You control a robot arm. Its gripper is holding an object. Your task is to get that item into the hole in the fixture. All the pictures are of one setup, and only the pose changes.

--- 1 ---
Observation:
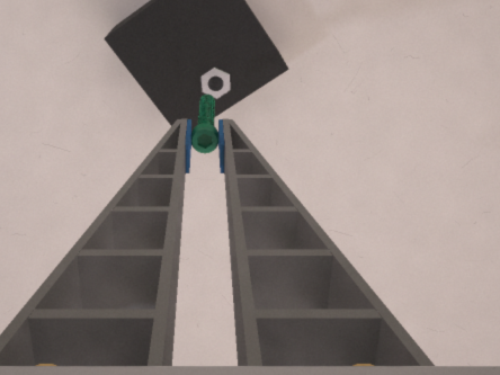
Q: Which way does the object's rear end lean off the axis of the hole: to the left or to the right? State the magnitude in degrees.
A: Left, 2°
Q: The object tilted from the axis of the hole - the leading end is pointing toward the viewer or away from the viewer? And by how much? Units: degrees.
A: 0°
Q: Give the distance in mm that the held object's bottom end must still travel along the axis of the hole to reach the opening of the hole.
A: 23.6 mm

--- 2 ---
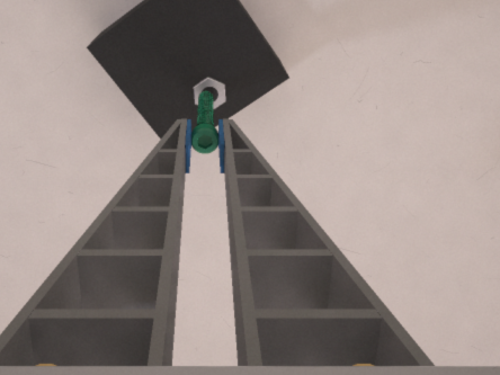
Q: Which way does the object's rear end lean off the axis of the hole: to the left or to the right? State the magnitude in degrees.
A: Left, 1°
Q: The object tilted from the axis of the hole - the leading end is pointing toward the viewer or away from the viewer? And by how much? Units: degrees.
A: Toward, 2°
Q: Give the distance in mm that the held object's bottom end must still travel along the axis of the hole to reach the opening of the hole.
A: 3.3 mm

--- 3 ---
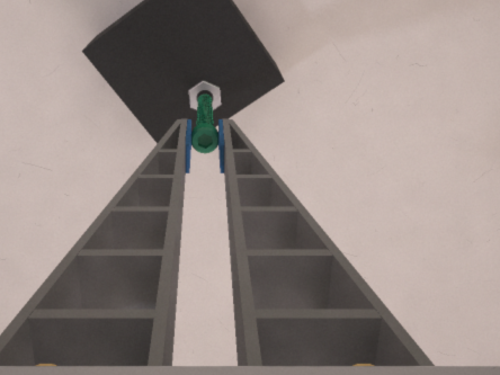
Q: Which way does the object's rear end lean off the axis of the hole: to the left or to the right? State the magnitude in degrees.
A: 0°
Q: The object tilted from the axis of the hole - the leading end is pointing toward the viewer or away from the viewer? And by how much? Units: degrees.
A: 0°
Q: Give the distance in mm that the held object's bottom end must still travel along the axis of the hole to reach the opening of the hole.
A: 3.1 mm
